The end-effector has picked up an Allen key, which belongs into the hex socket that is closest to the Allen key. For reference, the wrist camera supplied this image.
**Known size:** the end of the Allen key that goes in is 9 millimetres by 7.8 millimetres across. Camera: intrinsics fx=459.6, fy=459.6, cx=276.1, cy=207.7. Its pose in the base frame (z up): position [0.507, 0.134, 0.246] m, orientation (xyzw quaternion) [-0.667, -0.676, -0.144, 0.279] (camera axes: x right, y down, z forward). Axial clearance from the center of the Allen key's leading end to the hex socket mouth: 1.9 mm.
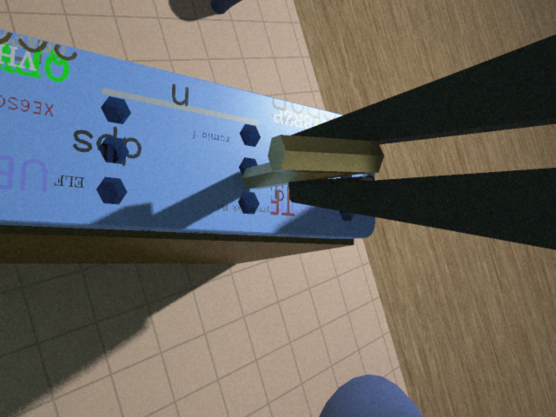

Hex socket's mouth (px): [249, 168]
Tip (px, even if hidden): [251, 178]
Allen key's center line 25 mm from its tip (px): [282, 172]
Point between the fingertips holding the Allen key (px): [293, 169]
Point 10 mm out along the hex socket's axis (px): [264, 164]
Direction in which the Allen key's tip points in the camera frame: [-0.45, 0.02, 0.89]
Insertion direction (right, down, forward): [-0.57, 0.08, 0.82]
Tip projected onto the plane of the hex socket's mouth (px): [249, 179]

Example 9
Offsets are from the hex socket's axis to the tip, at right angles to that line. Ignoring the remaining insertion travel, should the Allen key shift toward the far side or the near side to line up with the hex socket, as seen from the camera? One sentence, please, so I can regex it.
It should shift toward the far side.

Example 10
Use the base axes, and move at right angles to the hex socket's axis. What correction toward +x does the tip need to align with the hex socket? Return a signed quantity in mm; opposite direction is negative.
-4

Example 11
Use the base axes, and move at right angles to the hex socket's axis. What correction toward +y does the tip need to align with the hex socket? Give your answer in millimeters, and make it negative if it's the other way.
0

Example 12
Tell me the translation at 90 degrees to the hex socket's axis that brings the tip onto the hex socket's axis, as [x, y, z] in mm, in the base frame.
[-4.1, 0.1, 0.4]

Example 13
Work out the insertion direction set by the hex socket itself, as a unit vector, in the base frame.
[-0.10, 0.00, -0.99]

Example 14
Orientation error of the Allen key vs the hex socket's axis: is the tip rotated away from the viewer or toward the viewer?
Away

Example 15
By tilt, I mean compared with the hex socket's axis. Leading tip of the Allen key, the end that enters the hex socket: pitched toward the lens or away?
Away

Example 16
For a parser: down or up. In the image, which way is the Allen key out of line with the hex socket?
down

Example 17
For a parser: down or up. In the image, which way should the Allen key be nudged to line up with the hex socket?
up

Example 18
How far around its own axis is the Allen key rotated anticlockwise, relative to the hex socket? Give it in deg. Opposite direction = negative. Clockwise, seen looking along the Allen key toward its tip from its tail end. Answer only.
4

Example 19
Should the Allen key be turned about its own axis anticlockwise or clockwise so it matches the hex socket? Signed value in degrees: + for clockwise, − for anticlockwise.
4
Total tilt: 8 degrees
